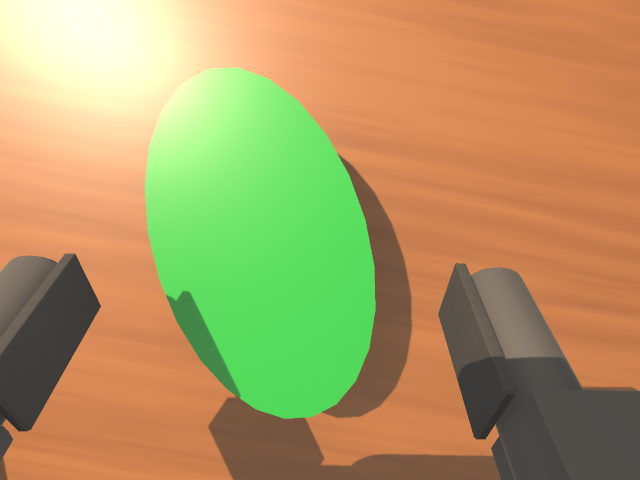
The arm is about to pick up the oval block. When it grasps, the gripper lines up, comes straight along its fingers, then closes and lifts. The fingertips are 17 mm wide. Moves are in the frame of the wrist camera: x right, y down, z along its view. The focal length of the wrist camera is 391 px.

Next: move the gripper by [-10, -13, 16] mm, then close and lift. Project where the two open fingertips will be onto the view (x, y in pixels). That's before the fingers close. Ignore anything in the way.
[86, 225] and [389, 232]

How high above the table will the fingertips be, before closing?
34 mm

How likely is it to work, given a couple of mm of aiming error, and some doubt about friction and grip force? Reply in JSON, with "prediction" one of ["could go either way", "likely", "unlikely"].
{"prediction": "could go either way"}
